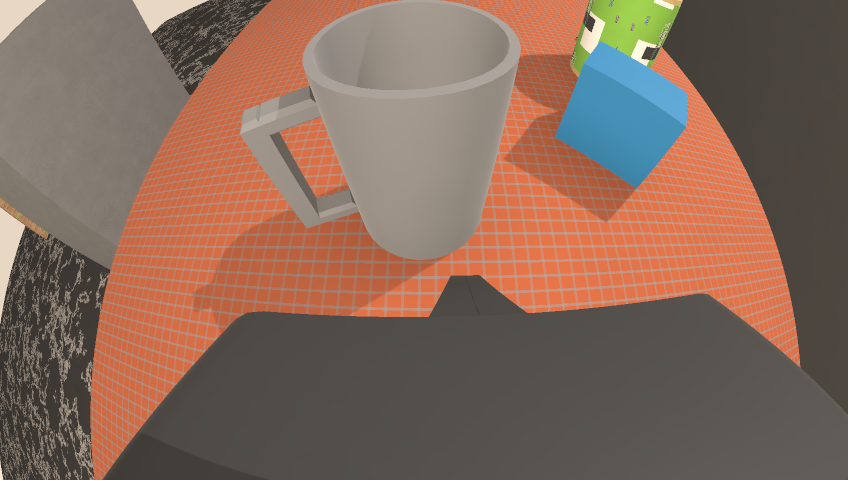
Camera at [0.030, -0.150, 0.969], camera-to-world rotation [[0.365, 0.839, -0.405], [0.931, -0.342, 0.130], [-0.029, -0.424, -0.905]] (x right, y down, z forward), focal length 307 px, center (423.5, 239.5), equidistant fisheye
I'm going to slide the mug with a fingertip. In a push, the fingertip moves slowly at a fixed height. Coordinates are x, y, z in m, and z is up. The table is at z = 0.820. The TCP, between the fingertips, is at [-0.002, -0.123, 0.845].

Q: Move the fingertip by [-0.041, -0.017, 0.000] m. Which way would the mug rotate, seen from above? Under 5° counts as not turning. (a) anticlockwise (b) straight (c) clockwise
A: c

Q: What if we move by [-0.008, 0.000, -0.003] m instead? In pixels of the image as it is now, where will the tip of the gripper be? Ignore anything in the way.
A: [456, 266]

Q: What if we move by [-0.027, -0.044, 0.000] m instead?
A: [348, 261]
